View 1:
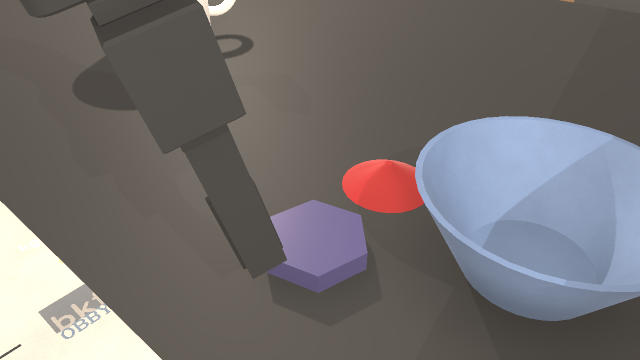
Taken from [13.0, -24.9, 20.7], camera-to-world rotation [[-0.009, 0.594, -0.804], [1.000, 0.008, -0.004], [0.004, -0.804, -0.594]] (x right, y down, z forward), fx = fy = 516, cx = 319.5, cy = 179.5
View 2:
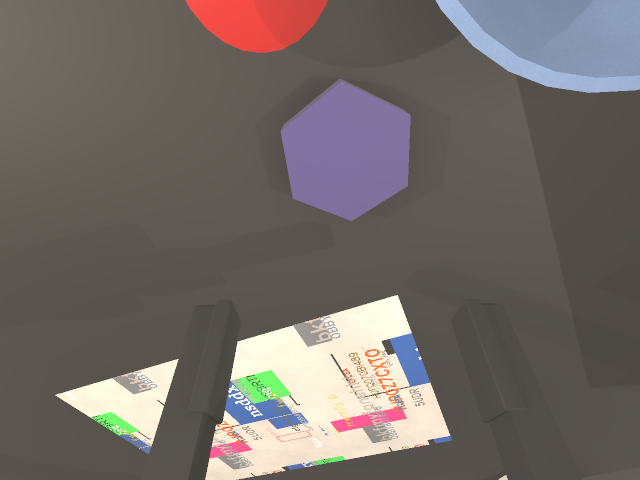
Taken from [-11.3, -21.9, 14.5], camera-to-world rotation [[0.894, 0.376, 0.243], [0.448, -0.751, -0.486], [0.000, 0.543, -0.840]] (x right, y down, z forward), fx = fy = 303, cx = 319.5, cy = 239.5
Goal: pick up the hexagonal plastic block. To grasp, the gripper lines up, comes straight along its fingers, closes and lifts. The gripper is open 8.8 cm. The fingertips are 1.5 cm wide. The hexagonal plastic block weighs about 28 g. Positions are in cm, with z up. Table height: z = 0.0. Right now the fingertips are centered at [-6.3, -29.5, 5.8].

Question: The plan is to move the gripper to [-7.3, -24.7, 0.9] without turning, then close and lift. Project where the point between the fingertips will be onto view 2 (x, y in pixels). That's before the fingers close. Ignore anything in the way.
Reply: [371, 156]

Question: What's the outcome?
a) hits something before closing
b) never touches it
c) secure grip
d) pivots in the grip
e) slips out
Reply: c

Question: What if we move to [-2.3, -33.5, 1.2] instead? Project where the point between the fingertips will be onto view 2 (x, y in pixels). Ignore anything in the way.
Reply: [365, 318]

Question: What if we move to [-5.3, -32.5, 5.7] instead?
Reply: [332, 358]

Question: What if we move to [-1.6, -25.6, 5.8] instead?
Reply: [507, 284]

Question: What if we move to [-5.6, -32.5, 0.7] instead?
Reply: [325, 283]
